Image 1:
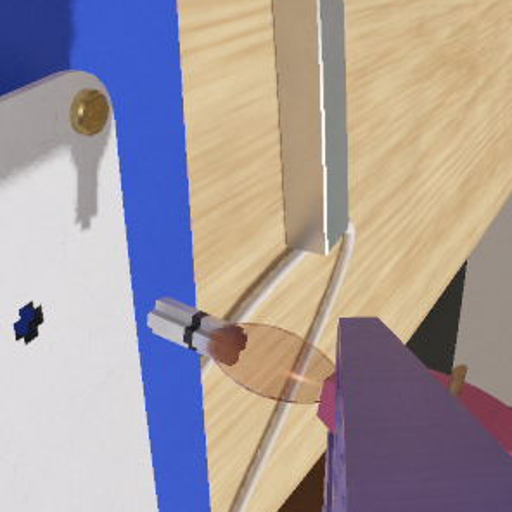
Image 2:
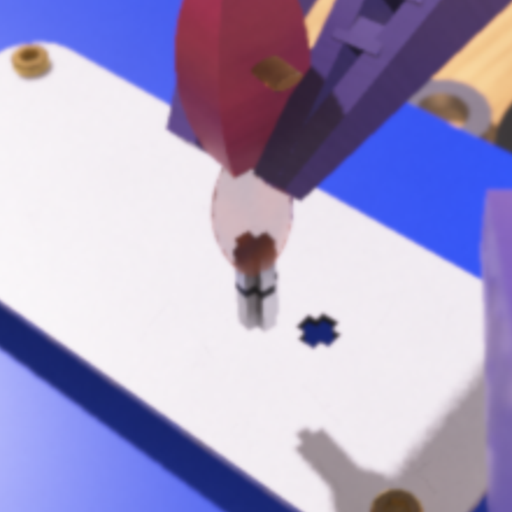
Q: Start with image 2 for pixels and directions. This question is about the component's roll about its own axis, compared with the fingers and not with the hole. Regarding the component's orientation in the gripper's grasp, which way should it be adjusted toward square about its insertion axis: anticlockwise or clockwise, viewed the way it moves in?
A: Anticlockwise
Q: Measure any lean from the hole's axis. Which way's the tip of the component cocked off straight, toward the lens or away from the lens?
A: Toward
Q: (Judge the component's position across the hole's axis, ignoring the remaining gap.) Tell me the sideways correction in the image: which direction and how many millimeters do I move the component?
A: Right, 6.8 mm
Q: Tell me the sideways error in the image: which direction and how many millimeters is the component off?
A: Left, 6.8 mm
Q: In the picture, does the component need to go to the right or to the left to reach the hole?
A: It needs to go to the right.
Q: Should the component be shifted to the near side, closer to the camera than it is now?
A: No
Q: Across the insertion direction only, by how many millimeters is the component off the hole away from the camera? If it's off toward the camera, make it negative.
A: -7.2 mm
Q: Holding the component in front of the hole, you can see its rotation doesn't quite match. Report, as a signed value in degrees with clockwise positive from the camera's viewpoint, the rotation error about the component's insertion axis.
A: +13 degrees
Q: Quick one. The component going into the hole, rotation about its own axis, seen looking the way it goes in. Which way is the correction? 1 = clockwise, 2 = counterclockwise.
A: 2
